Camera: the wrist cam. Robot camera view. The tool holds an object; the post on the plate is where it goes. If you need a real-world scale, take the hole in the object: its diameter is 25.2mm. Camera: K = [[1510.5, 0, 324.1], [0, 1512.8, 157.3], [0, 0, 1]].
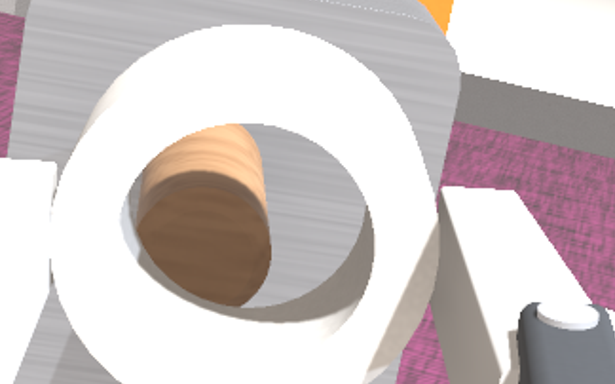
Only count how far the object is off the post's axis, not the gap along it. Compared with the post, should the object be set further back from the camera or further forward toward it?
Further back
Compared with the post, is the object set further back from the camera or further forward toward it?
Further forward
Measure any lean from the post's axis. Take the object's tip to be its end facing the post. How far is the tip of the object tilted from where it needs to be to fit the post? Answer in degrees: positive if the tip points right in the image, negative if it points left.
+3°
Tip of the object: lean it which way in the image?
Left
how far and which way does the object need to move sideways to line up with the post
5.2 mm left
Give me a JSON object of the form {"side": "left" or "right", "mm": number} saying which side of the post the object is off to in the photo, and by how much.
{"side": "right", "mm": 5.2}
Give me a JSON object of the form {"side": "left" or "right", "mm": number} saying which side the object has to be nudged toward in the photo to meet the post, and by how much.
{"side": "left", "mm": 5.2}
